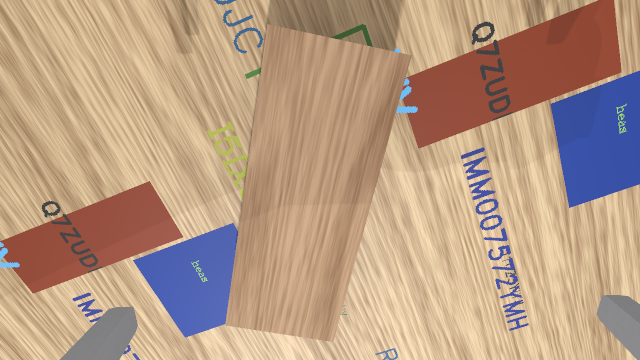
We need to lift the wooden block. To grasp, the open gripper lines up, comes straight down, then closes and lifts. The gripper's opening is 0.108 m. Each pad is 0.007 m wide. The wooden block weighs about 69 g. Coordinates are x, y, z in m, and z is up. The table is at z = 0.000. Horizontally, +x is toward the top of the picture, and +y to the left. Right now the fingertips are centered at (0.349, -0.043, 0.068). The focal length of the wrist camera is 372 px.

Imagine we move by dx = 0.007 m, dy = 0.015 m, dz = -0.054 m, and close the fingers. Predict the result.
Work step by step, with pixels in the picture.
Open fingertips: (158, 196) and (457, 189)
Their height above the table: 0.014 m
Way in: clear.
The fingers overlap it by 0.011 m from their tips.
Width at the pads: 0.044 m
Once gripped, the pads press on it about 10° from head-on.
Weight: about 69 g
Center of mass: (306, 194), 0.001 m horizontally from the middle of where it's gripped
The pads can hold that.
Answer: It's held firmly, and lifts cleanly.
